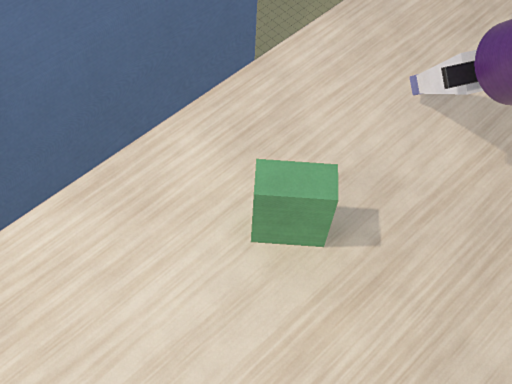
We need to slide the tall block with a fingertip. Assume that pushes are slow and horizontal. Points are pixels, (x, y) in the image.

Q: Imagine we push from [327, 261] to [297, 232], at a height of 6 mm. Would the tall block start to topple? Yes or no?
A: No
